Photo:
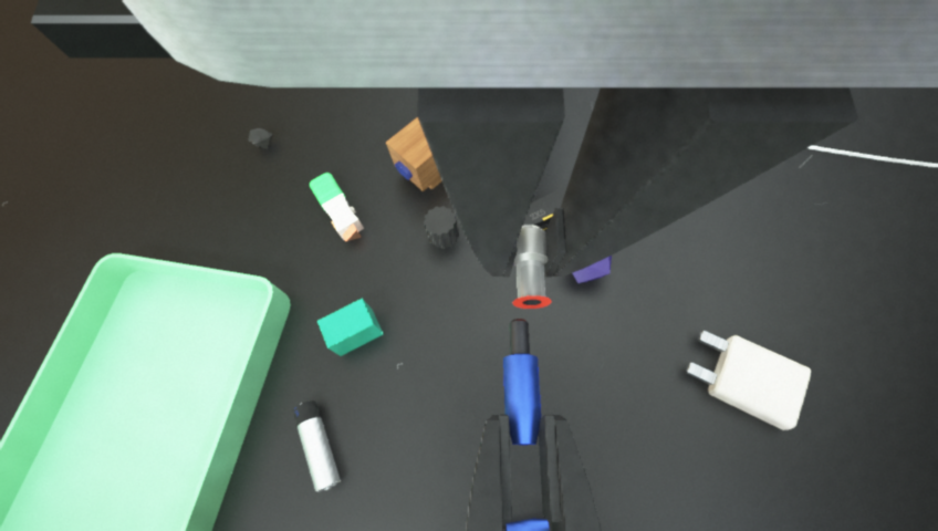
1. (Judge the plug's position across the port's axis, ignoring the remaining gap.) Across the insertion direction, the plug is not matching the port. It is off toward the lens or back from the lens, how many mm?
Toward the lens, 1.7 mm.
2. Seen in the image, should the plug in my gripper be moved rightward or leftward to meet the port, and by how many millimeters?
Rightward, 4.1 mm
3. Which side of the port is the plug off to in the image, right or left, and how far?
Left, 4.1 mm
